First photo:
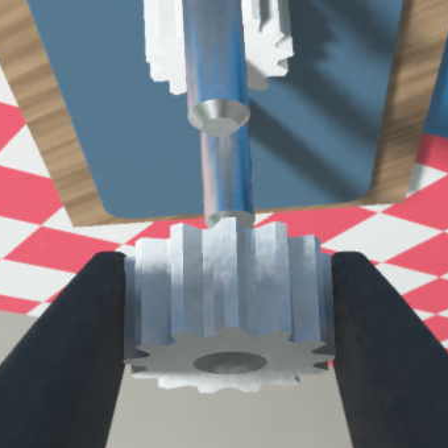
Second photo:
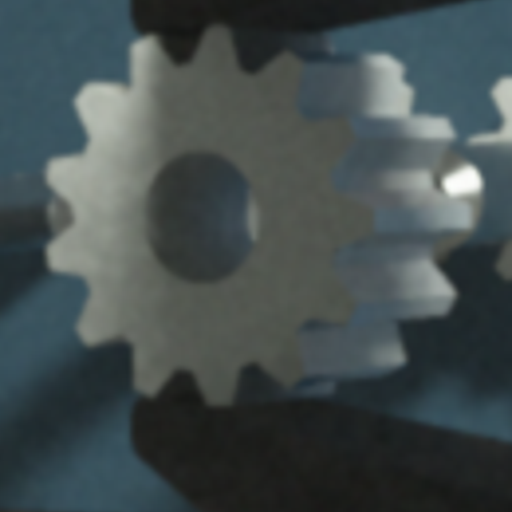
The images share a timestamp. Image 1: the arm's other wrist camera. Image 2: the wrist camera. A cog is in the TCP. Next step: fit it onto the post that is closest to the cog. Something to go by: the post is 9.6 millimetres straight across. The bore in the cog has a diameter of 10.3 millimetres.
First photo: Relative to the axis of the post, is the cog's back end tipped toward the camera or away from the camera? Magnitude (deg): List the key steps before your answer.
If it were straight, the cog would be seen about 67° from end-on
It's seen about 67° from end-on
Its back end leans 67 - 67 = 0°
Final answer: 0°
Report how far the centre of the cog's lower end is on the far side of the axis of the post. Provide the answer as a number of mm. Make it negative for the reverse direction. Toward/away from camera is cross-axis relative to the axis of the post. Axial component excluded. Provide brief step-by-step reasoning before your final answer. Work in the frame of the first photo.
The first photo: leading end at [227, 262], post at [219, 127]
The second photo: leading end at [302, 213], post at [421, 200]
Let g be the gap along the axis, d the offset away from the first photo's camera, and s the offset to the right in the first photo
s ≈ -0.1 mm
In the first photo it looks 19.1 mm out along the axis: 0.86 g + 0.51 d = 19.1
In the second photo it looks 9.4 mm out along the axis: 0.47 g + 0.88 d + 0.06 s = 9.4
Solving: g = 23.2 mm, d = -1.7 mm
Final answer: -1.7
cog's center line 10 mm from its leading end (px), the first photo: [229, 328]
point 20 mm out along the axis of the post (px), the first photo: [227, 246]
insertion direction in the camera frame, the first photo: [-0.06, -0.94, 0.34]
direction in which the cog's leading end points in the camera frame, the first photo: [-0.03, -0.94, 0.35]
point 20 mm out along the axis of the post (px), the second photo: [303, 212]
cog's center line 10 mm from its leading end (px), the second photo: [235, 216]
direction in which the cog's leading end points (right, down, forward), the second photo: [0.68, 0.00, 0.73]
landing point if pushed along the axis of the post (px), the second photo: [439, 198]
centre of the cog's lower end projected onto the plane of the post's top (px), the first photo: [218, 121]
